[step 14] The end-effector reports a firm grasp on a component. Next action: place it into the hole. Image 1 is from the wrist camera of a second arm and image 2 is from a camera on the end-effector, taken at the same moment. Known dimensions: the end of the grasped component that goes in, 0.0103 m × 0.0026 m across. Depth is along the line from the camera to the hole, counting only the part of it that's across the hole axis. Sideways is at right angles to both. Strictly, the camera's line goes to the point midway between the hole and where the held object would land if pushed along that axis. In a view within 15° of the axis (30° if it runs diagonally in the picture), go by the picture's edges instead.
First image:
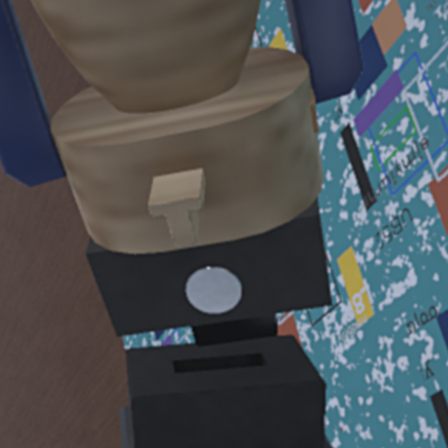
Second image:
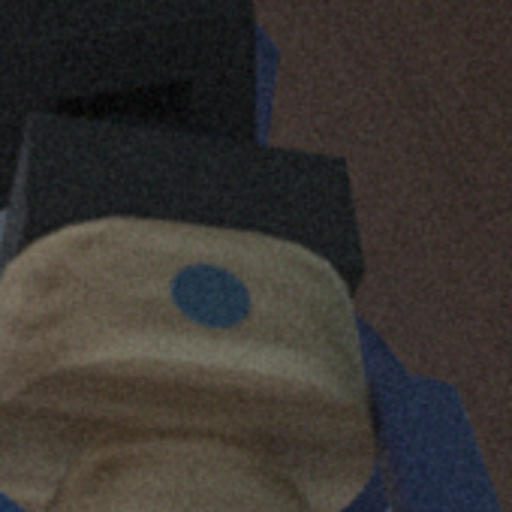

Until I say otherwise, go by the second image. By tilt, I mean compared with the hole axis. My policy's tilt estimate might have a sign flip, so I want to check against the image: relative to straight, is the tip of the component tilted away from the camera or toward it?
The tip is tilted toward the camera.
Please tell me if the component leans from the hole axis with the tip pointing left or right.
right
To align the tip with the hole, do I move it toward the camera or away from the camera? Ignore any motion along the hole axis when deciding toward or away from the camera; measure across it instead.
toward
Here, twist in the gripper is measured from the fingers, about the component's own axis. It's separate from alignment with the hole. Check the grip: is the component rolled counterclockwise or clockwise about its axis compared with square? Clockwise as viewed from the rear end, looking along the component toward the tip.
clockwise
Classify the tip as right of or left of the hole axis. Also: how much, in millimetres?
1.8 mm right
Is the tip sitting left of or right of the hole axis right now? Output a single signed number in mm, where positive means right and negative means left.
+1.8
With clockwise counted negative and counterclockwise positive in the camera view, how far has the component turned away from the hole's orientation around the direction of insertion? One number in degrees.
-13°
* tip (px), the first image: [237, 335]
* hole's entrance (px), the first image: [219, 362]
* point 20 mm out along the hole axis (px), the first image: [215, 205]
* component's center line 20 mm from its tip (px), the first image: [201, 193]
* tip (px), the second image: [163, 133]
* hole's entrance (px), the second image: [125, 111]
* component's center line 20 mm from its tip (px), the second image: [173, 323]
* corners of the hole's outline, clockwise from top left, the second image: [55, 100], [192, 78], [194, 121], [58, 143]
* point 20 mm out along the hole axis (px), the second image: [191, 232]
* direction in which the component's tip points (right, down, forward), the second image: [-0.01, -0.64, 0.77]
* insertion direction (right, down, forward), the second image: [-0.23, -0.41, 0.88]
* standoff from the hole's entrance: 3.8 mm
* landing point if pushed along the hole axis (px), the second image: [152, 113]
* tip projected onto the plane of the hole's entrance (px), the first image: [238, 363]
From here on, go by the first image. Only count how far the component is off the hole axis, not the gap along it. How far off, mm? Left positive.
-2.3 mm
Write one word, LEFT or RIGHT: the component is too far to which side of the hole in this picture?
RIGHT
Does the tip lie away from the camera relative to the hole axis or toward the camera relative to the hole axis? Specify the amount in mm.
0.2 mm toward
